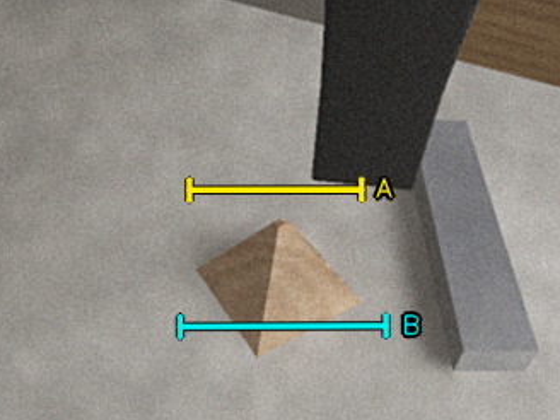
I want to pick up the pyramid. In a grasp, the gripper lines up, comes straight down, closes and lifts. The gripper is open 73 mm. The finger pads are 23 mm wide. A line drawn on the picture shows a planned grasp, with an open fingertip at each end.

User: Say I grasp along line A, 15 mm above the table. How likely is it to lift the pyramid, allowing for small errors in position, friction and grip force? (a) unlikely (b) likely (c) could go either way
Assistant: a
